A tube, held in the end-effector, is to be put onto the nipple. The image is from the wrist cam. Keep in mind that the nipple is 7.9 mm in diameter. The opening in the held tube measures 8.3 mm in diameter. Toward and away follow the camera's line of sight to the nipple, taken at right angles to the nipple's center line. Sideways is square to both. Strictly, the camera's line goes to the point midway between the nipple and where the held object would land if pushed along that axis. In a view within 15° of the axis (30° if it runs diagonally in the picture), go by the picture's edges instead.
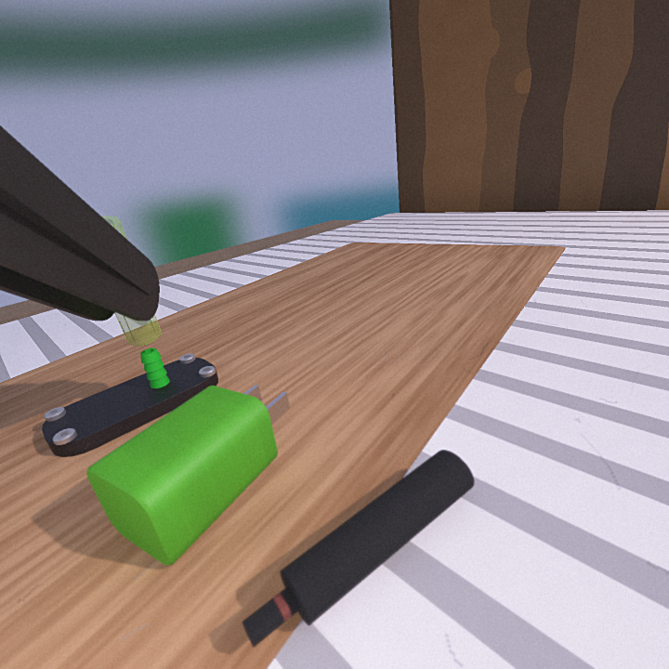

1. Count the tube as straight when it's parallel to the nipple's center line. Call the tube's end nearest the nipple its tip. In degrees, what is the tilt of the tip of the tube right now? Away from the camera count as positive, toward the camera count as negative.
+17°
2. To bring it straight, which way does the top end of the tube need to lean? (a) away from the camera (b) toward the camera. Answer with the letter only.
a
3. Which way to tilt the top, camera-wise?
Away from the camera.
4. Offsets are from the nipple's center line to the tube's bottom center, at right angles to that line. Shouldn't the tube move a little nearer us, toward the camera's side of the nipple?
No
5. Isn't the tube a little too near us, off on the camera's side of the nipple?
Yes
